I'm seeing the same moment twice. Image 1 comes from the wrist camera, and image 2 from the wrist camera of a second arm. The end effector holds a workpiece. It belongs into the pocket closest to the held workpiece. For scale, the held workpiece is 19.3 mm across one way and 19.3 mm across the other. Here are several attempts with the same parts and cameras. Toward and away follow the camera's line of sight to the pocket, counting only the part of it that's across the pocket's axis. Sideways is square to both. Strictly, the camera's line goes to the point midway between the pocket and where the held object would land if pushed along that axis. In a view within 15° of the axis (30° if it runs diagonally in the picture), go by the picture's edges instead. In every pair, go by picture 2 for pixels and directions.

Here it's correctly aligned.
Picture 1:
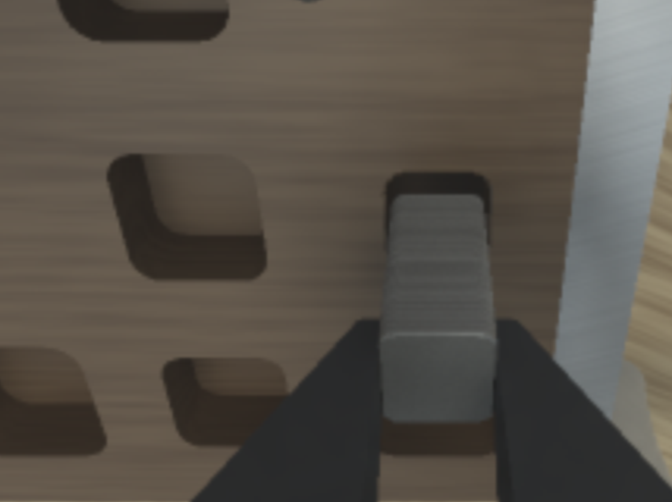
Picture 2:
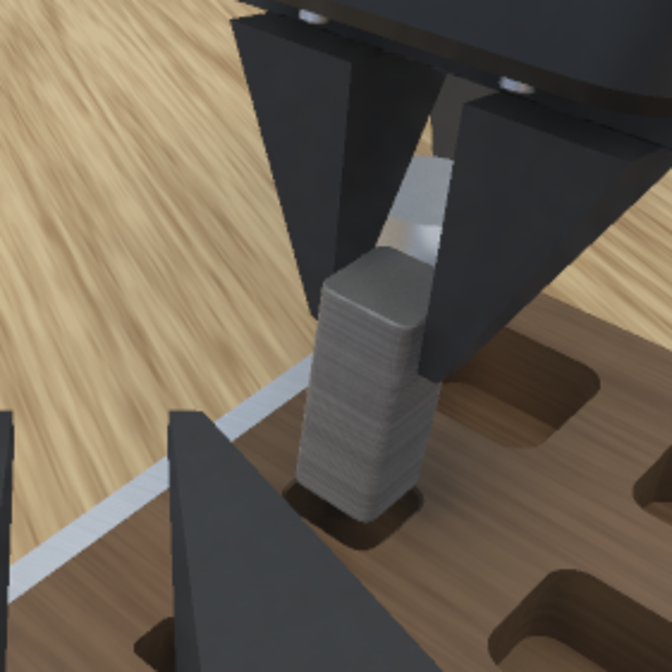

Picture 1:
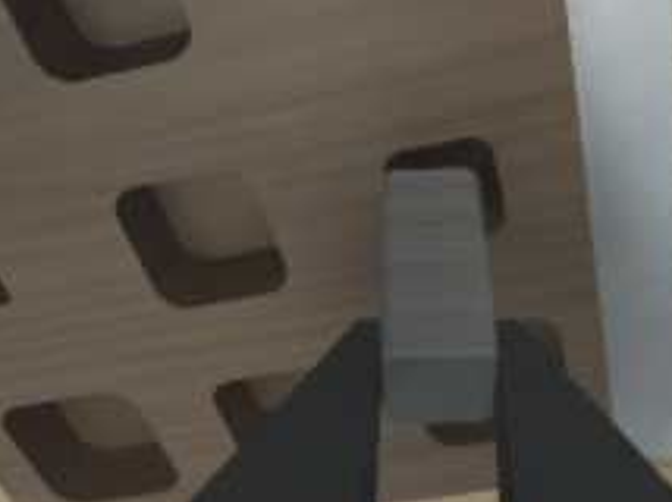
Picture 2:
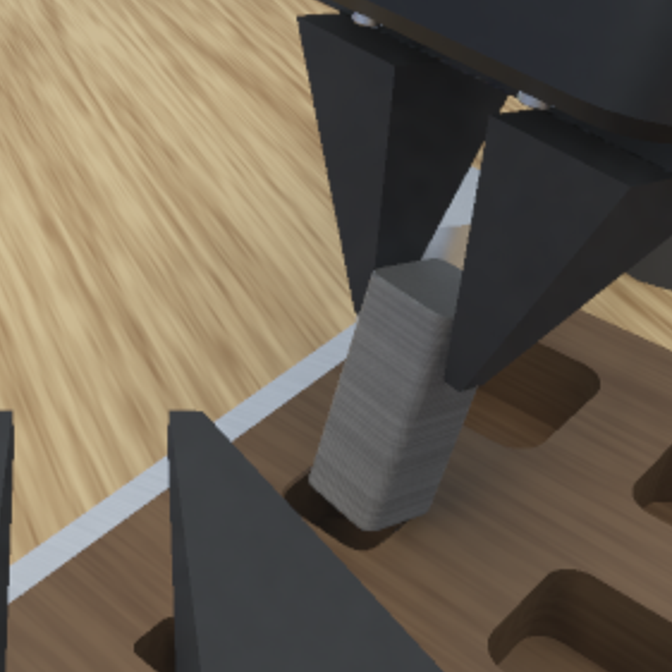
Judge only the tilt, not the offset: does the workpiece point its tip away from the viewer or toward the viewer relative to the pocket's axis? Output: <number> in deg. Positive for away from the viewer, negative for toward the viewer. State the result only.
-10.2
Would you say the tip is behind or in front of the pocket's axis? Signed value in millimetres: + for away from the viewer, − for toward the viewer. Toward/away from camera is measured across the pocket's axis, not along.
-1.5
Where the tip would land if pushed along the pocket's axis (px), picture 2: (365, 505)

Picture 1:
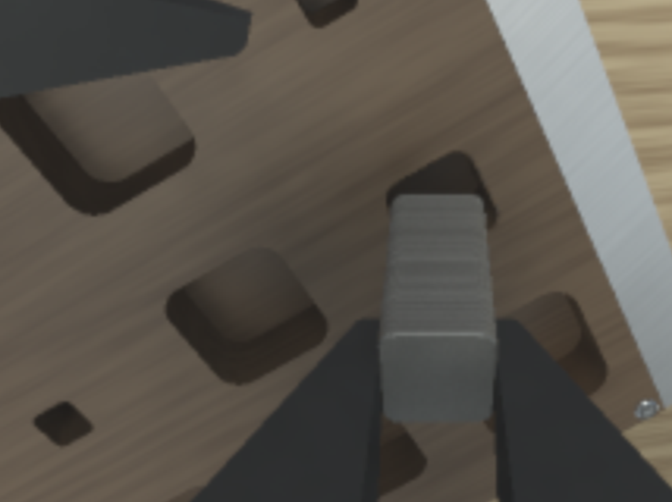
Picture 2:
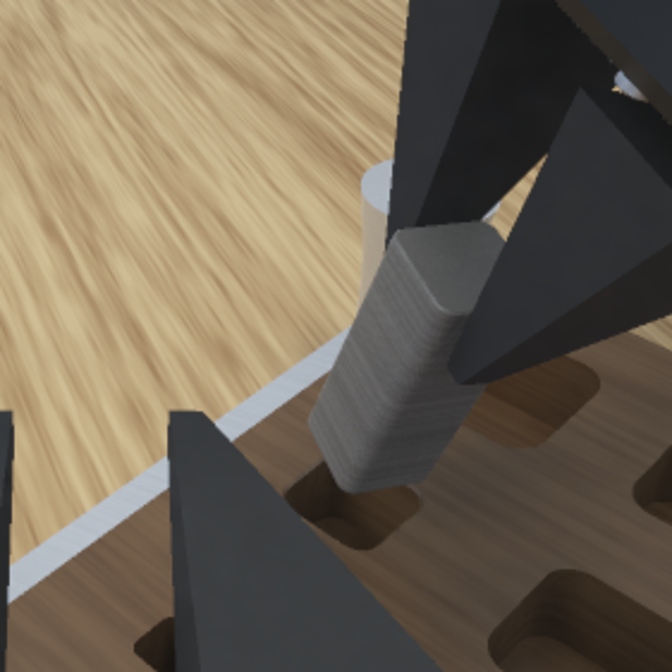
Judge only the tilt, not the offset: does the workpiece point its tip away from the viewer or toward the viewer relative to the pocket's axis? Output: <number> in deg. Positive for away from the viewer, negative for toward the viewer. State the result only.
6.1
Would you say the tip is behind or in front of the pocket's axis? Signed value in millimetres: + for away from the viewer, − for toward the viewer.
-6.0
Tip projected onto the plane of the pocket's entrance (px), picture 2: (352, 518)

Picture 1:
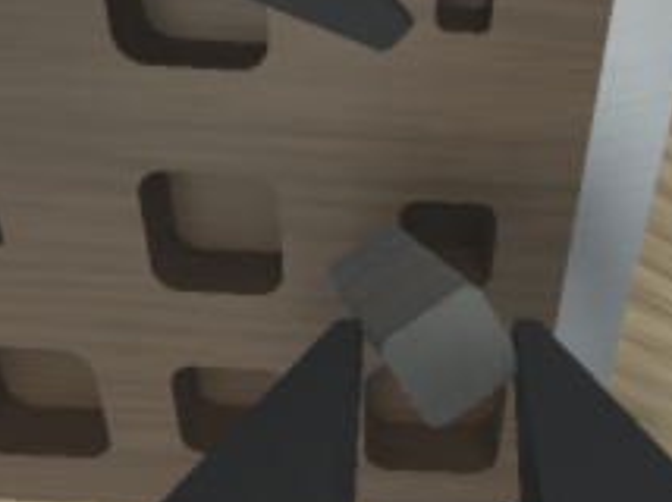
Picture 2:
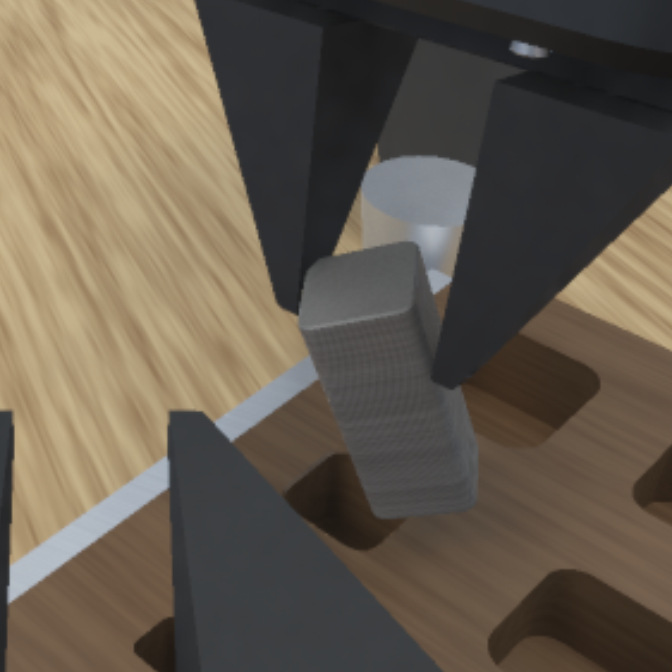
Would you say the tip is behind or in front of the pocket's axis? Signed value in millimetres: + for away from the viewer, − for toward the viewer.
-6.5
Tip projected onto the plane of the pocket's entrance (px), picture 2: (411, 534)

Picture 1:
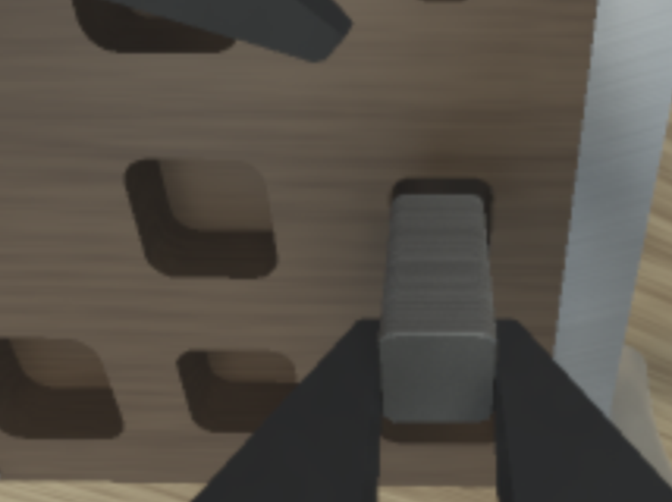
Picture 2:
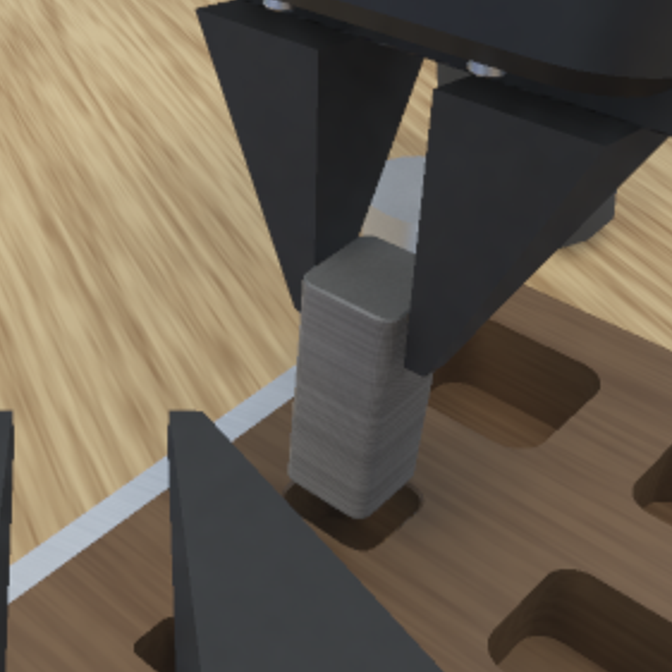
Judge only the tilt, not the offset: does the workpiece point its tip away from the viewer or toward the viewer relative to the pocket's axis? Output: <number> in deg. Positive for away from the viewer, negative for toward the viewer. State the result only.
1.6
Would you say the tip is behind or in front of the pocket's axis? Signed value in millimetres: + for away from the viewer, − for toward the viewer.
-3.8
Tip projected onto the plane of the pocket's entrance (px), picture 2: (343, 508)

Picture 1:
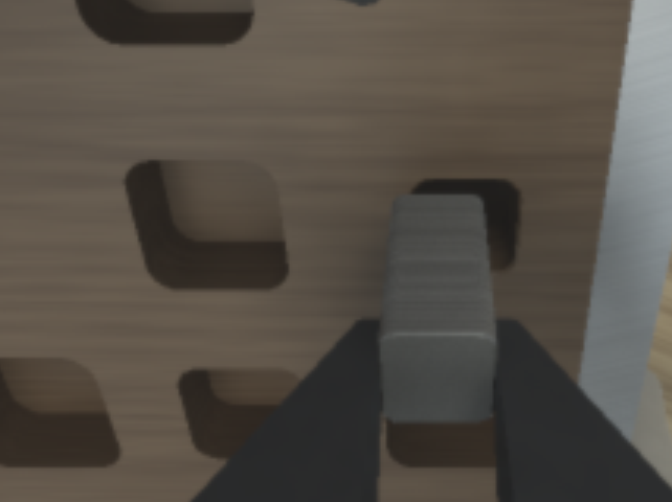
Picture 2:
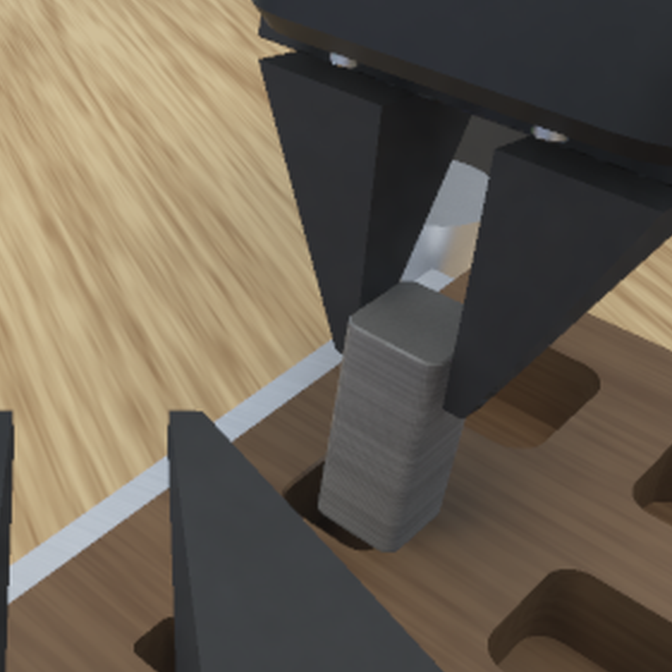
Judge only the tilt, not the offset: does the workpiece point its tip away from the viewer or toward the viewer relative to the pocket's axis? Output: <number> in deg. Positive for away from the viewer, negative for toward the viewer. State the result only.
0.0
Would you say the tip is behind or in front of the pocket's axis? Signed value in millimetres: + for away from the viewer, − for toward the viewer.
-1.8
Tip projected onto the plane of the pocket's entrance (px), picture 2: (378, 508)
